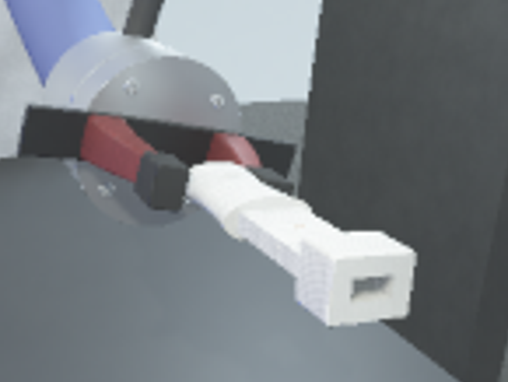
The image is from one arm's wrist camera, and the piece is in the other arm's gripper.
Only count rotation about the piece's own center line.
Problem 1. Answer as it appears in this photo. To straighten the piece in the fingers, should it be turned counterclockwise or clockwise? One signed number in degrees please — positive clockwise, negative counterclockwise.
10.8
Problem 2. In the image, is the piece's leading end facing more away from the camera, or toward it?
Toward
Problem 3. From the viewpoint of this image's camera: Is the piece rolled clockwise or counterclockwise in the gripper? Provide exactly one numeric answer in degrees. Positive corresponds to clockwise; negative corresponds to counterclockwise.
-10.8
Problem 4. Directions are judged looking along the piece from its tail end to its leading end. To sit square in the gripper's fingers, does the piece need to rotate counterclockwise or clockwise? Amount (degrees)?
Counterclockwise, 10.8°
